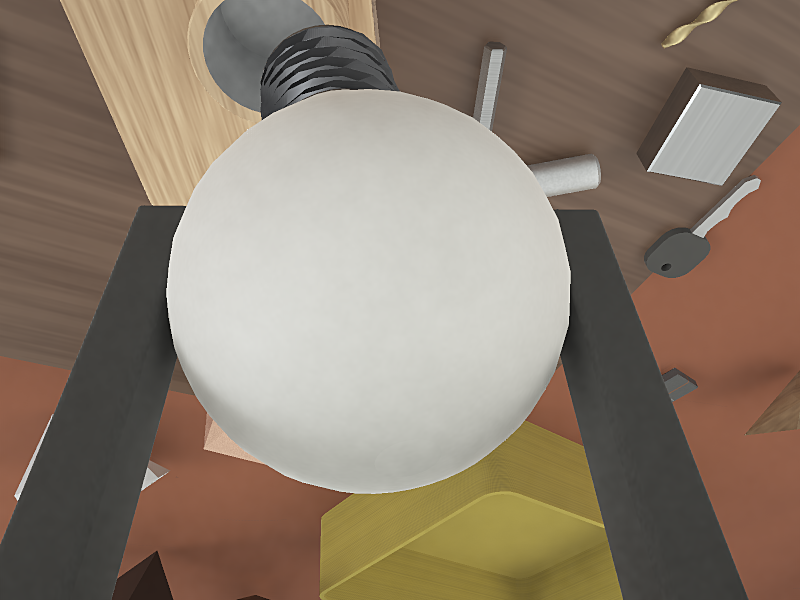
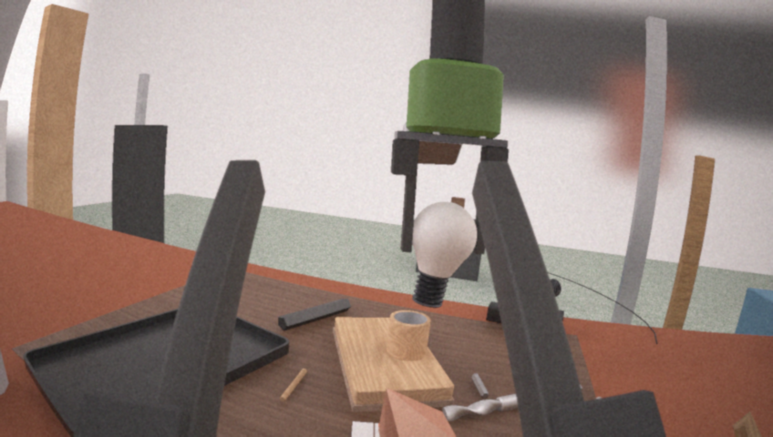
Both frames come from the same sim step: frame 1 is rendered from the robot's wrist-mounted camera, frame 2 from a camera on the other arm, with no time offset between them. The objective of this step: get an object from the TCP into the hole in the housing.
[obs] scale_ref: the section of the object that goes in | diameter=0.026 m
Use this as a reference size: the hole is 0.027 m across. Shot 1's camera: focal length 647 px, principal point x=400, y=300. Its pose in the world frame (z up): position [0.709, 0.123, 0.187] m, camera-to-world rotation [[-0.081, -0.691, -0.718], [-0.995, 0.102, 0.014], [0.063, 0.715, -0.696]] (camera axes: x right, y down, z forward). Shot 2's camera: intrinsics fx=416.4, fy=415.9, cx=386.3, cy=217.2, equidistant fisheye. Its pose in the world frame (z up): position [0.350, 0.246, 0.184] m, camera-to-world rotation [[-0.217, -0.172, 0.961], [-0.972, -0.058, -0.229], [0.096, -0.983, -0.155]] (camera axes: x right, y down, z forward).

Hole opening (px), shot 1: x=269, y=55
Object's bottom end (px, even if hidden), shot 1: x=326, y=87
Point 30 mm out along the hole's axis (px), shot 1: x=256, y=133
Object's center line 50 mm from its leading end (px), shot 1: x=363, y=257
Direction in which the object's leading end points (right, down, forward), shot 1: [-0.18, -0.70, 0.69]
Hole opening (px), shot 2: x=410, y=317
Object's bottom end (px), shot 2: x=426, y=302
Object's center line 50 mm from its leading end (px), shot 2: x=441, y=243
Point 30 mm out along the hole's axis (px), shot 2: x=414, y=283
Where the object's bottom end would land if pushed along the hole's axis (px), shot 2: x=424, y=318
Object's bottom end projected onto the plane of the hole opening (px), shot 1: x=327, y=55

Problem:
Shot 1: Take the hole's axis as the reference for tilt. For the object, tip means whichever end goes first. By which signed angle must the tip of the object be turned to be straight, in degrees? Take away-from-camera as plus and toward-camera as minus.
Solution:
-2°

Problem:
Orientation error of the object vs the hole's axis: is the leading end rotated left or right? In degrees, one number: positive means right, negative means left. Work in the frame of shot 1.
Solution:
-7
